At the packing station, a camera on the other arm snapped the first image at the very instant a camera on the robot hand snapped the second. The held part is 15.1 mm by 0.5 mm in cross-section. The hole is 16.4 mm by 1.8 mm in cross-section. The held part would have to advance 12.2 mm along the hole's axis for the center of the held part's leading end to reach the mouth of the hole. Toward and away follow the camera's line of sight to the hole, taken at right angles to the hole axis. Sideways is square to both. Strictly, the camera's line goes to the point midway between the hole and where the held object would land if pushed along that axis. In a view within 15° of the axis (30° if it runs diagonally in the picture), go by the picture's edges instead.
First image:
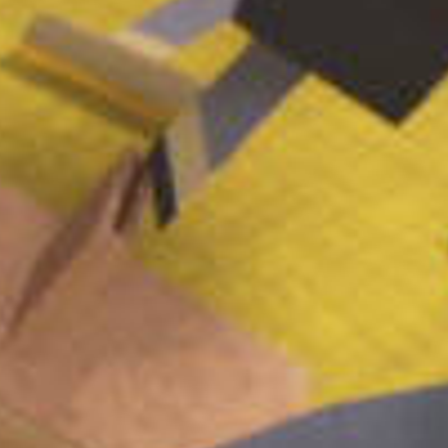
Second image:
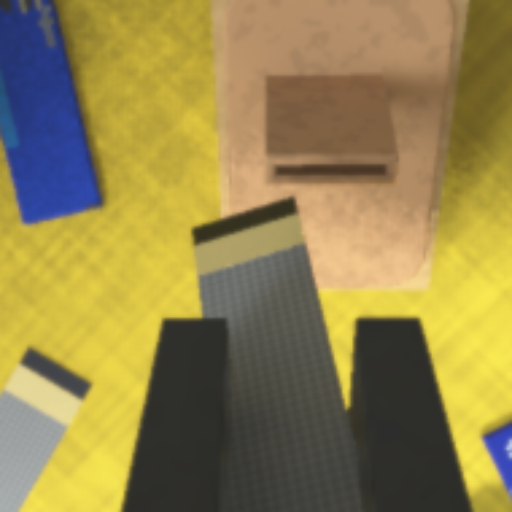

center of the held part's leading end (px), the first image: [153, 191]
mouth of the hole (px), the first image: [130, 193]
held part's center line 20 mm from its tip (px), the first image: [254, 82]
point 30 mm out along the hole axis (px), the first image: [253, 44]
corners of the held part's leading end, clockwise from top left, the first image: [146, 152], [149, 154], [160, 231], [157, 229]
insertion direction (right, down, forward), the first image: [-0.57, 0.67, 0.47]
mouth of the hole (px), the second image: [331, 171]
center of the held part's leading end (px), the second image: [242, 212]
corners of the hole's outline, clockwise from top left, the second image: [276, 166], [387, 165], [386, 176], [276, 176]
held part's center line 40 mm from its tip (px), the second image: [283, 438]
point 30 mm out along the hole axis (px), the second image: [343, 297]
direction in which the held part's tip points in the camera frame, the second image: [-0.14, -0.74, 0.66]
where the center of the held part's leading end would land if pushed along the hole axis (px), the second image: [244, 166]
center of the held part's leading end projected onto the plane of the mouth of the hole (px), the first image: [103, 251]

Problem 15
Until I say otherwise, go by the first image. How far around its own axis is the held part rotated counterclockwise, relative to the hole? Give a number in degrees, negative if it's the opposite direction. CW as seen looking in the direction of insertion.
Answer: +16

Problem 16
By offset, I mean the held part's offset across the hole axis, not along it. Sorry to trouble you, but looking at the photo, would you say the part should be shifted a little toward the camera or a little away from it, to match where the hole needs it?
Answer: away

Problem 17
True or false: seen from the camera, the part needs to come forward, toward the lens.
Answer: False

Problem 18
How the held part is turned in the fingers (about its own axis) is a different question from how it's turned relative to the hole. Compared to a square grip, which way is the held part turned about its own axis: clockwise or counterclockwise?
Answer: counterclockwise

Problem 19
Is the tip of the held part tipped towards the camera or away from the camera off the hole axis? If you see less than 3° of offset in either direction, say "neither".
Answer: towards

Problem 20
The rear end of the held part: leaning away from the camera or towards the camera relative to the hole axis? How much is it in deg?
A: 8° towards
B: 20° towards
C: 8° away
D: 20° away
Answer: C

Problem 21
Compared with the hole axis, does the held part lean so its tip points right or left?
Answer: left

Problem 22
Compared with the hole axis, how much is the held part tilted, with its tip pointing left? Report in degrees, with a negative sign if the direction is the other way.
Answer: +3

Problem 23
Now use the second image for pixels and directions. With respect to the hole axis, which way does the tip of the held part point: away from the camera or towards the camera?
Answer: towards

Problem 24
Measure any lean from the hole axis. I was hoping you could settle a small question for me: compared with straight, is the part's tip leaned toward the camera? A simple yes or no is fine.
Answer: Yes
